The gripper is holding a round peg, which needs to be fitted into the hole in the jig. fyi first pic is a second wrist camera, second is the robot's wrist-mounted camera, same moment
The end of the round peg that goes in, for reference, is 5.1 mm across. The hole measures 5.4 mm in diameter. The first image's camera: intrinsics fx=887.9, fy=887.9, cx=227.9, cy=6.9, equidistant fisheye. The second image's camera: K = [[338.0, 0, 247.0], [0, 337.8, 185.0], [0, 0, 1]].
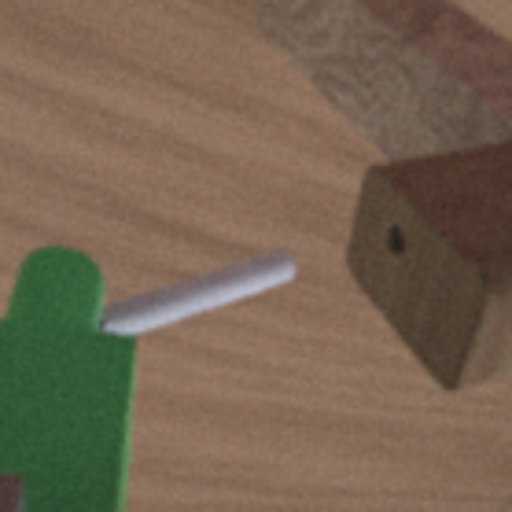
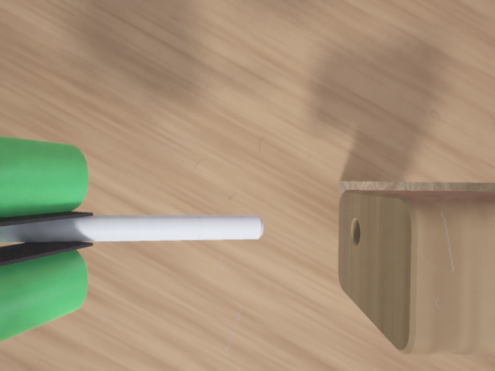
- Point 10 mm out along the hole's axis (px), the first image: (343, 251)
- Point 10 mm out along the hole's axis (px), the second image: (310, 231)
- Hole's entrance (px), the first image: (394, 240)
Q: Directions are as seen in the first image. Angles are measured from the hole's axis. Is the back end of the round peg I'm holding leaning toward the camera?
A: Yes.
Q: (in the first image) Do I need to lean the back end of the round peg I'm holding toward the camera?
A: No.
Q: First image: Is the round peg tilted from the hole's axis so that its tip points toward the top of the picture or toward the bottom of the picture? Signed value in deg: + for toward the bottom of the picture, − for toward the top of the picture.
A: -7
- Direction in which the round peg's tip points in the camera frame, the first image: [0.83, -0.12, 0.55]
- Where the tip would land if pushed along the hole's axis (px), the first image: (399, 239)
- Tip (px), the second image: (261, 226)
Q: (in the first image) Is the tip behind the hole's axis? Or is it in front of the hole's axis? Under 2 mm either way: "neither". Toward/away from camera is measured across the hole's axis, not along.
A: neither
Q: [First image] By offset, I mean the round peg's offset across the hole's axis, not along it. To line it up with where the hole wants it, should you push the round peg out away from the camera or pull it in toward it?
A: Push out
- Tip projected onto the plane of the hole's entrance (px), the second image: (357, 227)
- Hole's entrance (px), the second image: (355, 231)
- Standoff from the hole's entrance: 20.8 mm
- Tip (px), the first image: (288, 262)
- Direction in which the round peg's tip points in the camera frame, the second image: [0.98, 0.02, 0.21]
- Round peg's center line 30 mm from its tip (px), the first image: (118, 319)
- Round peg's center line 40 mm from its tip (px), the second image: (58, 228)
